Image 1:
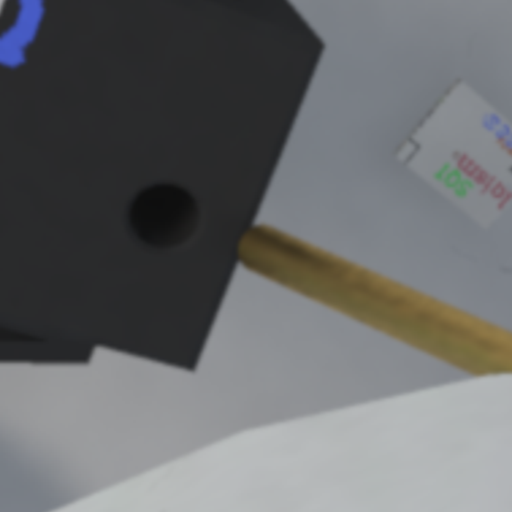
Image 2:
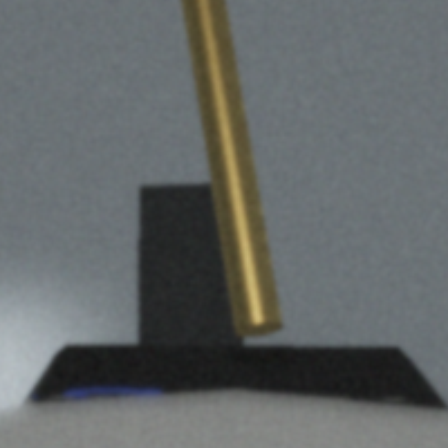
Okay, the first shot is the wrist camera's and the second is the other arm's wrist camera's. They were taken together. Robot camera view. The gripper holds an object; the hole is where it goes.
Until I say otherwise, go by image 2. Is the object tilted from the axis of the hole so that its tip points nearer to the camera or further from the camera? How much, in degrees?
nearer, 26 degrees
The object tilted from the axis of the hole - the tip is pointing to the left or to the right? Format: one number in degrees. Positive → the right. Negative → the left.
10
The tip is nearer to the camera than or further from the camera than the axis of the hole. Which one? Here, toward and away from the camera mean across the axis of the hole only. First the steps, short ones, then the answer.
Image 2: tip at (259, 329), hole at (265, 357)
Image 1: tip at (258, 247), hole at (165, 217)
Let g be the gap along the axis, d the offset away from image 2's camera, and s the offset to the right in image 2
s ≈ -0.5 mm
In image 2 it looks 2.5 mm out along the axis: 0.99 g + 0.17 d = 2.5
In image 1 it looks 6.7 mm across the axis (right is positive): 0.77 d - 0.64 s = 6.7
Solving: g = 1.1 mm, d = 8.3 mm
Final answer: further
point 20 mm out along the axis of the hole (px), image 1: (195, 298)
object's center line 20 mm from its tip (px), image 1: (407, 314)
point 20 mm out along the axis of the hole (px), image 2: (268, 124)
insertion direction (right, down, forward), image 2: [-0.01, 0.98, 0.20]
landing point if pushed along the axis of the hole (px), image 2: (259, 342)
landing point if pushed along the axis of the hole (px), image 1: (256, 243)
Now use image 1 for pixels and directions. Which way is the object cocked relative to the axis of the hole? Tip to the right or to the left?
left
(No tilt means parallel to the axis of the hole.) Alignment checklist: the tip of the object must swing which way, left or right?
right
